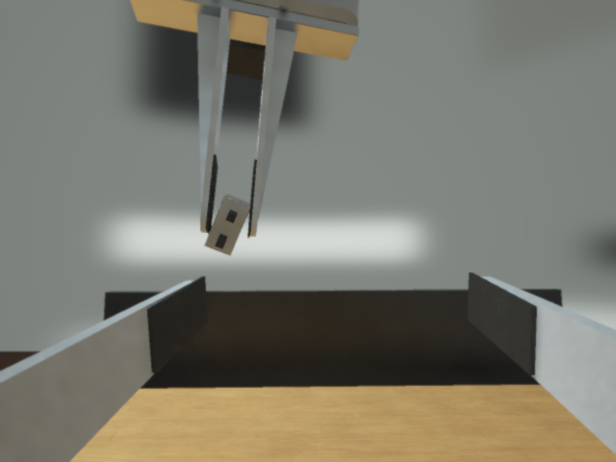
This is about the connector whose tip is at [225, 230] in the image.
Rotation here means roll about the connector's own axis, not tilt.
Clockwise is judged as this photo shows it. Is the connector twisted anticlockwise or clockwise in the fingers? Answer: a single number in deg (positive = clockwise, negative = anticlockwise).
+17
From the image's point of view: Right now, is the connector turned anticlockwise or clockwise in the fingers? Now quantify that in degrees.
Clockwise, 17 degrees
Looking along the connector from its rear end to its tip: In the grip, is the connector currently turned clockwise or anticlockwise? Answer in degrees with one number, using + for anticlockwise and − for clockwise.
+17
